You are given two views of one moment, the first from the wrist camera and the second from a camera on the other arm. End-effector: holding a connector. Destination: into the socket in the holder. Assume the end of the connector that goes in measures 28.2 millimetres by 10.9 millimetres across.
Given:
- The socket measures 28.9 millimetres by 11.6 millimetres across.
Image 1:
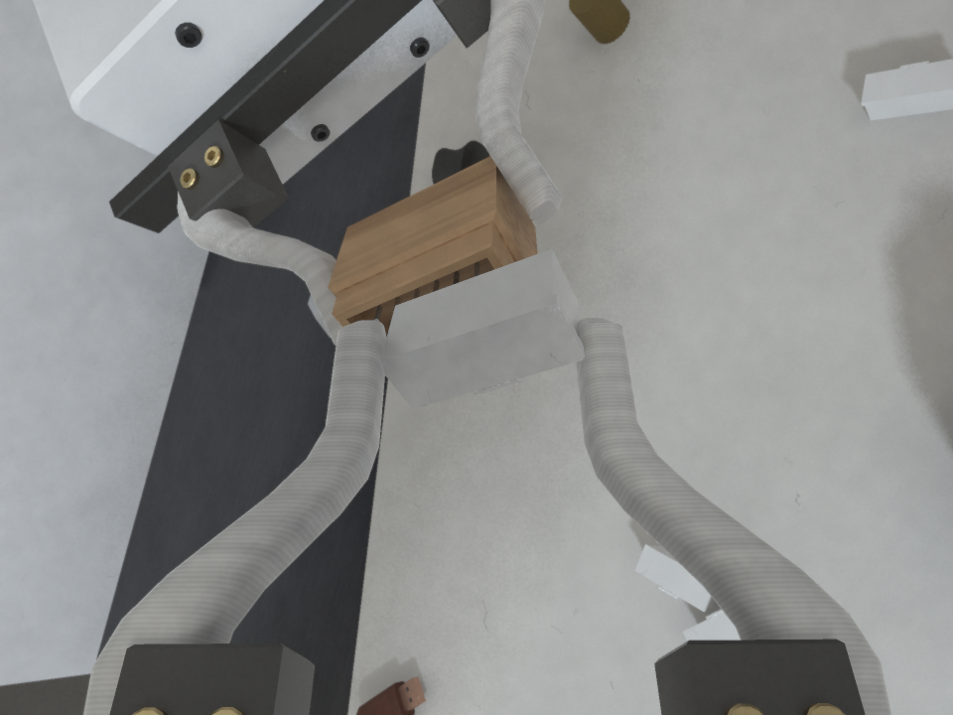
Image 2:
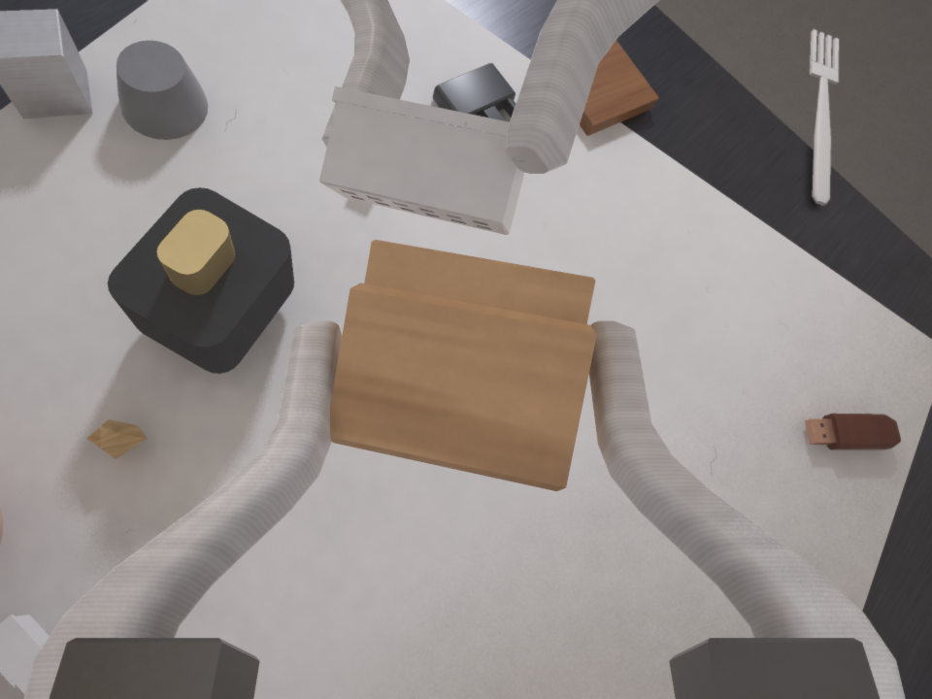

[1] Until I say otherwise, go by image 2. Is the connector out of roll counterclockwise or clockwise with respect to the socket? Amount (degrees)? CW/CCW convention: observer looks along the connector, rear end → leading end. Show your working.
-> Across its leading end, its midline runs from [332, 190] to [505, 230]
Matched to the socket, that would run from [331, 190] to [505, 231]
So it's rolled about 1° clockwise
So: clockwise, 1°
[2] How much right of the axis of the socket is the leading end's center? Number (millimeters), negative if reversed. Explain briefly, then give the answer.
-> Leading end at [417, 210], socket at [486, 262]
Gap along the axis ≈ 6.0 mm
Pushed straight in, it lands at [410, 248]
Its miss has a component of 78.0 px left
Scale that way ≈ 6.46 px/mm
Offset = 78.0 / 6.46 = 12.1 mm
So: -12.1
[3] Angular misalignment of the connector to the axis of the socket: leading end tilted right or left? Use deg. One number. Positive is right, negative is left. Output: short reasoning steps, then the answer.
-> Leading end at [417, 210]
10 mm back along its center line: [432, 145]
If it were straight, that would be at [428, 144]
The difference has a component of 4.1 px right
At about 6.57 px/mm, that's 4.1 / 6.57 = 0.6 mm
Its rear end leans asin(0.6 / 10) = 3° that way, so its leading end points left
So: -3
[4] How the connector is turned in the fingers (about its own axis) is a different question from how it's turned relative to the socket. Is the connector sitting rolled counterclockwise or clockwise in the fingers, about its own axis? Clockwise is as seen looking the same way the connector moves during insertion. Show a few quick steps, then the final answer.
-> Across its leading end, its midline runs from [332, 190] to [505, 230]
Square in the fingers, that would run from [353, 200] to [491, 221]
So it's rolled about 26° counterclockwise
So: counterclockwise
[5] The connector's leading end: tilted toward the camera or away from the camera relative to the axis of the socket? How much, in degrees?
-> away, 1°
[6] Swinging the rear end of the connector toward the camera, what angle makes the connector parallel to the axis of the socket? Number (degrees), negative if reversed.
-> -1
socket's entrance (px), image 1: [430, 312]
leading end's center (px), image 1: [484, 302]
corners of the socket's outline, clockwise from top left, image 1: [346, 319], [487, 257], [517, 306], [381, 361]
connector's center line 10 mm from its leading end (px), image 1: [480, 342]
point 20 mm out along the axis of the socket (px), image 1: [421, 391]
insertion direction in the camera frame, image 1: [0.02, -0.68, 0.74]
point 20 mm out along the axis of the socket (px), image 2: [511, 133]
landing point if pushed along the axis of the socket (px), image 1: [485, 281]
